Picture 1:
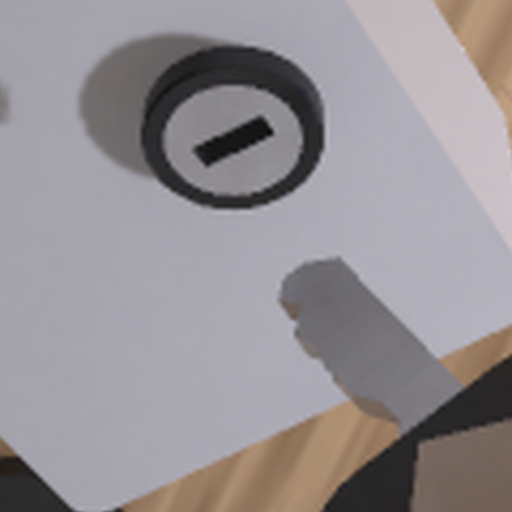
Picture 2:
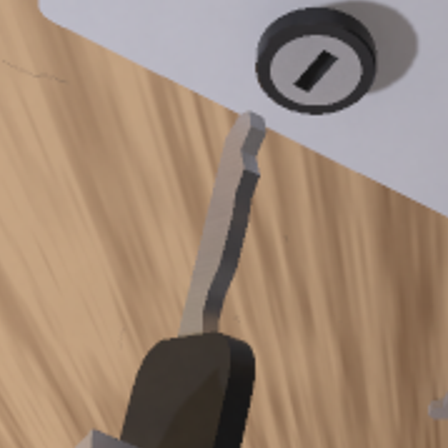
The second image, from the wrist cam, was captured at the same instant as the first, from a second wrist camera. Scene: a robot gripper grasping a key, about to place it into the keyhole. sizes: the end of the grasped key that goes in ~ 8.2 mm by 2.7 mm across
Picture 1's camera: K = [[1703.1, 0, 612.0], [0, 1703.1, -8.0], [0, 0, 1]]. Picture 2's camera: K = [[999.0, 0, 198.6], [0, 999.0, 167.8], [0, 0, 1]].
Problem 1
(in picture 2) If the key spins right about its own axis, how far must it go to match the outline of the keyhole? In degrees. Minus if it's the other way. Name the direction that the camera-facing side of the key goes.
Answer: -4
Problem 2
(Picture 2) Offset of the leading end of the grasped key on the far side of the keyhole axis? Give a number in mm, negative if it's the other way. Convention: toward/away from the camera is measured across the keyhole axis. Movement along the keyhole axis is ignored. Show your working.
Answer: Picture 2: tip at (251, 116), keyhole at (315, 71)
Picture 1: tip at (300, 279), keyhole at (233, 141)
Let g be the gap along the axis, d the offset away from picture 2's camera, and s the offset to the right in picture 2
s ≈ -9.3 mm
In picture 2 it looks 6.5 mm out along the axis: 0.63 g + 0.78 d + 0.04 s = 6.5
In picture 1 it looks 13.8 mm out along the axis: 0.59 g - 0.73 d - 0.36 s = 13.8
Solving: g = 14.3 mm, d = -2.8 mm
Answer: -2.8
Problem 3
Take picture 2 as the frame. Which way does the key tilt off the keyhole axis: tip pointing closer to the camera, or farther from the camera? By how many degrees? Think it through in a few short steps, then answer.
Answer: If it were straight, the key would be seen about 42° from end-on
It's seen about 65° from end-on
Its tail end leans 65 - 42 = 23° farther from the camera, so its tip points closer to the camera
Answer: closer, 23°
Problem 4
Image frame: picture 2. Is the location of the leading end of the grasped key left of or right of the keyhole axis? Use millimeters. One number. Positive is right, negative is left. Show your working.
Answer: Tip at (251, 116), keyhole at (315, 71)
Gap along the axis ≈ 14.4 mm
Pushed straight in, it lands at (256, 54)
Its miss has a component of 59.6 px left
Scale that way ≈ 6.4 px/mm
Offset = 59.6 / 6.4 = 9.3 mm
Answer: -9.3
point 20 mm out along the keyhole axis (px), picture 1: (229, 264)
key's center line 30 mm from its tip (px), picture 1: (418, 412)
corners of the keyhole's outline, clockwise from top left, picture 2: (323, 49), (338, 57), (308, 92), (293, 84)
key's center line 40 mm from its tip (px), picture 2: (188, 385)
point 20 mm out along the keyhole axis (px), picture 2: (314, 159)
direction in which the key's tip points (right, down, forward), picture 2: [0.23, -0.91, 0.36]
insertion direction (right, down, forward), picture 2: [0.09, -0.70, 0.71]
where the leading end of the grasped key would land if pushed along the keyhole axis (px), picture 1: (298, 192)
